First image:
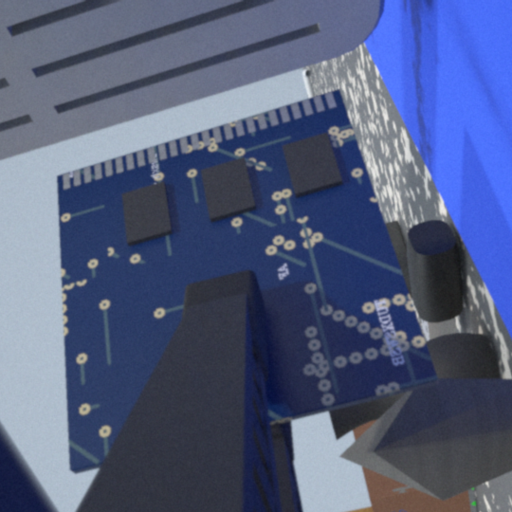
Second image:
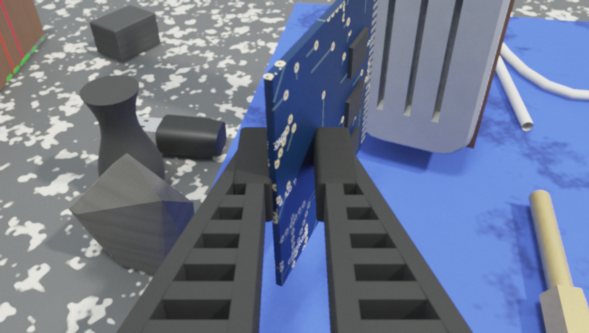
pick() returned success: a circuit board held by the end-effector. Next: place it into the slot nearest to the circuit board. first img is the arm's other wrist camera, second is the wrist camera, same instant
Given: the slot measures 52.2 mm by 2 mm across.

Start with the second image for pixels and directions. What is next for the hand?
It's lined up and straight, so slide it straight in.
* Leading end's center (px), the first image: (195, 136)
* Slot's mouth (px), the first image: (184, 69)
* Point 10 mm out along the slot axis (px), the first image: (190, 105)
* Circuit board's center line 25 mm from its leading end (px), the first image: (215, 246)
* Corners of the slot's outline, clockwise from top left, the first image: (54, 105), (317, 23), (318, 32), (59, 113)
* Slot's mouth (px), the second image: (388, 32)
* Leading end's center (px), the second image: (369, 60)
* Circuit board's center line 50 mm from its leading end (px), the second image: (289, 177)
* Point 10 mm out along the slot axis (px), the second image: (378, 47)
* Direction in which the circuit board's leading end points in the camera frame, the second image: [0.41, -0.60, 0.69]
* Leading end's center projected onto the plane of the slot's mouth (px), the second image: (388, 33)
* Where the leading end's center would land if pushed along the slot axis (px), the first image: (184, 69)
